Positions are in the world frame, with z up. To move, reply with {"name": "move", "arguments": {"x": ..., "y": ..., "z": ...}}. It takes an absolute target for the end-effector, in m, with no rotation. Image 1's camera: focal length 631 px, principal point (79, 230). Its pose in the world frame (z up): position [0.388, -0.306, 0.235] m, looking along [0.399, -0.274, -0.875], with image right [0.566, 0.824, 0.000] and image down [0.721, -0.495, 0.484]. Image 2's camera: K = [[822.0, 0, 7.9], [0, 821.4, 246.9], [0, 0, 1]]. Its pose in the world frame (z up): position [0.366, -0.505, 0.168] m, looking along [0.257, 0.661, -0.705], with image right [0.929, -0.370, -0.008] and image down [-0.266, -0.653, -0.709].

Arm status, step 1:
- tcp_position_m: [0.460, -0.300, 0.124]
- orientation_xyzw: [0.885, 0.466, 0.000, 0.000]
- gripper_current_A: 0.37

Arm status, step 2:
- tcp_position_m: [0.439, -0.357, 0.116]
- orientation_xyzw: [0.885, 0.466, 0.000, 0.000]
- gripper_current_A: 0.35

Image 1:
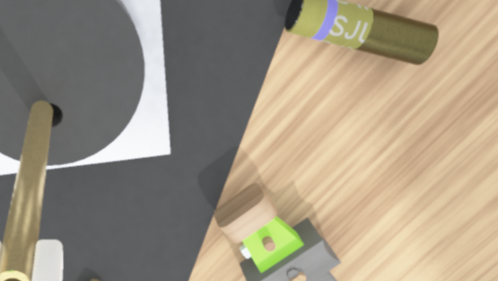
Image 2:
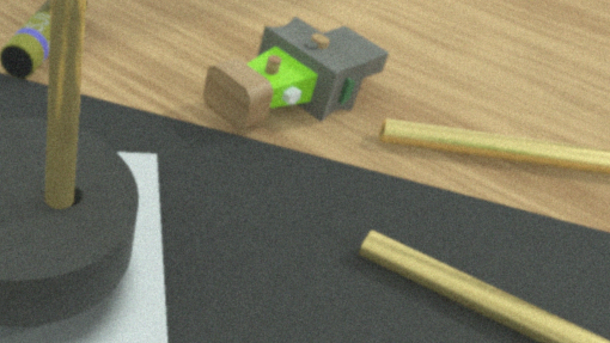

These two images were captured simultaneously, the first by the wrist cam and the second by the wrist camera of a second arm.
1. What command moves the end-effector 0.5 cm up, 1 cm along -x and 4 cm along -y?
{"name": "move", "arguments": {"x": 0.429, "y": -0.397, "z": 0.121}}

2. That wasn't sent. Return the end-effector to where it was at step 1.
{"name": "move", "arguments": {"x": 0.460, "y": -0.300, "z": 0.124}}

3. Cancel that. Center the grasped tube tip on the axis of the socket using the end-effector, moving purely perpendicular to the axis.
{"name": "move", "arguments": {"x": 0.442, "y": -0.356, "z": 0.116}}

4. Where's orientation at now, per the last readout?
[0.885, 0.466, 0.000, 0.000]
